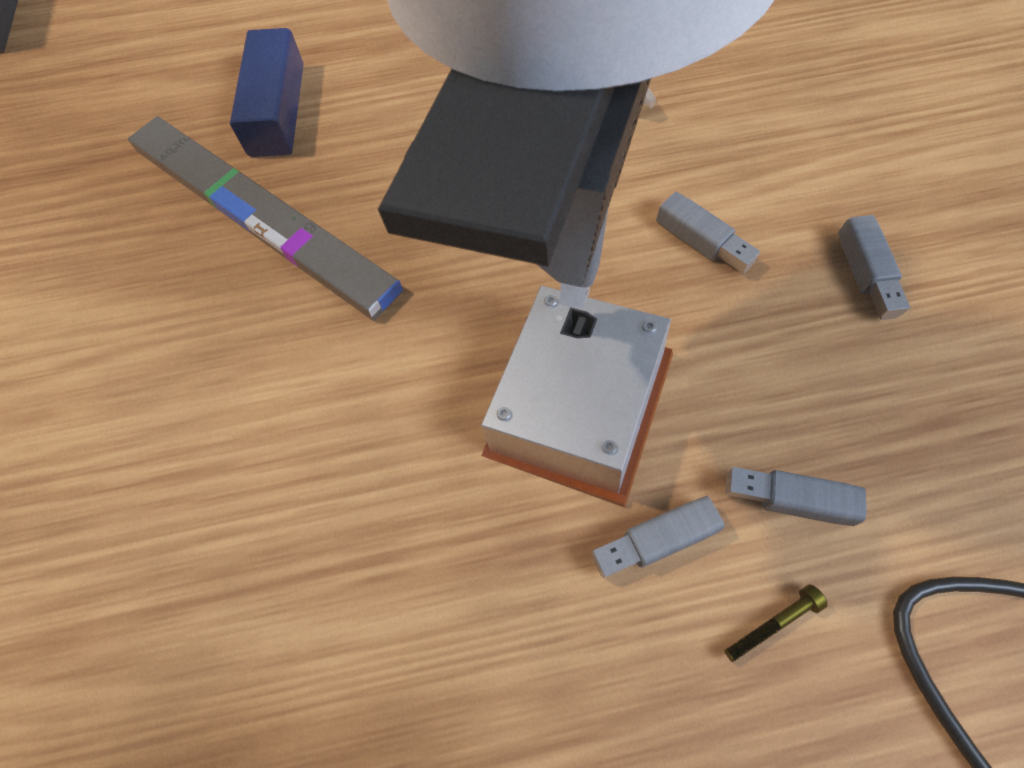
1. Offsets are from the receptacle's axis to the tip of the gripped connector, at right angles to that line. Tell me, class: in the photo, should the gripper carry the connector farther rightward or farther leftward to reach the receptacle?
It should carry it farther rightward.

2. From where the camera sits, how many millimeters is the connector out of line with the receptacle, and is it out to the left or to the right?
1.2 mm, to the left

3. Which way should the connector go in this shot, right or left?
It should go right.
